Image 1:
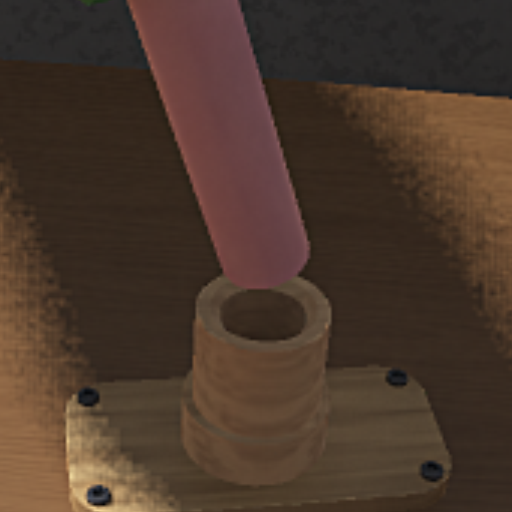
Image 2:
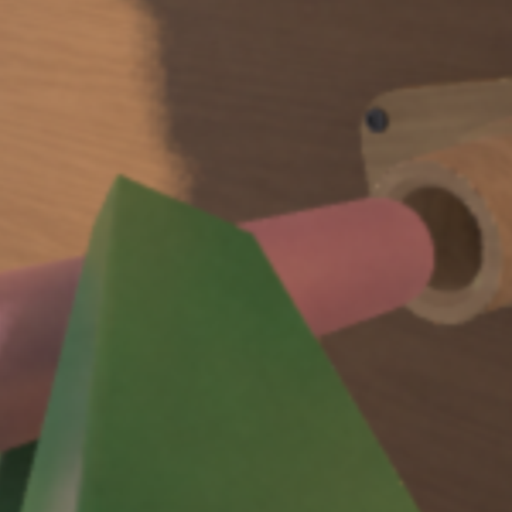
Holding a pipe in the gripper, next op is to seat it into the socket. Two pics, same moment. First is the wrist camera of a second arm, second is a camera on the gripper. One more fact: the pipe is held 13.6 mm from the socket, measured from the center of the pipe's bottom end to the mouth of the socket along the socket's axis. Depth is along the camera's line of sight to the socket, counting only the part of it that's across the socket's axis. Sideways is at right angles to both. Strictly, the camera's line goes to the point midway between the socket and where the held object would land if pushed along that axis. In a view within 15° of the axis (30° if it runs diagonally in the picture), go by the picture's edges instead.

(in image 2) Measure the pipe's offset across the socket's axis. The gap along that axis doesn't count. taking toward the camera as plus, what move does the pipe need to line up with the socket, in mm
-1.1 mm
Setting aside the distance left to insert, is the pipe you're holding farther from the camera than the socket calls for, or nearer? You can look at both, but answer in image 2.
Nearer
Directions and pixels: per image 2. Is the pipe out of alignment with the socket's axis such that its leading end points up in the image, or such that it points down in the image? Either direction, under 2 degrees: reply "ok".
ok
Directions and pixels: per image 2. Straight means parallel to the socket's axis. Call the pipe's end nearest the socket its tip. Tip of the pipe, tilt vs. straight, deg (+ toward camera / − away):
-19.0°
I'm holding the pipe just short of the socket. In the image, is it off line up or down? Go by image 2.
up
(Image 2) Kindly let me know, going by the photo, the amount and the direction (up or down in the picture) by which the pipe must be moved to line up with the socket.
Down, 1.0 mm
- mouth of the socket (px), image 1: (263, 307)
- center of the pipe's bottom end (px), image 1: (265, 256)
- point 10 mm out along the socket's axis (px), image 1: (267, 267)
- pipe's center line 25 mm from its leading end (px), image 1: (234, 161)
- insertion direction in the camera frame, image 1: [-0.06, 0.82, 0.57]
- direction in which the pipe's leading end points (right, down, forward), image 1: [0.22, 0.70, 0.68]
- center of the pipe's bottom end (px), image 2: (380, 252)
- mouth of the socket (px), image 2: (430, 241)
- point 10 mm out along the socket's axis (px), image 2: (392, 255)
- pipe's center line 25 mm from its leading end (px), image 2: (315, 271)
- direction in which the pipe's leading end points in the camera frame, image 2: [0.54, 0.05, 0.84]
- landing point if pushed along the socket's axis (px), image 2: (433, 234)
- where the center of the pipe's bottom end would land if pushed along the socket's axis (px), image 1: (260, 311)
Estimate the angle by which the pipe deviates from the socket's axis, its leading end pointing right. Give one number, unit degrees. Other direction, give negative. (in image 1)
16.0
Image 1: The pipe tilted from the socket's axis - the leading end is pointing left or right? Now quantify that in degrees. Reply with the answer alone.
16.0 degrees right
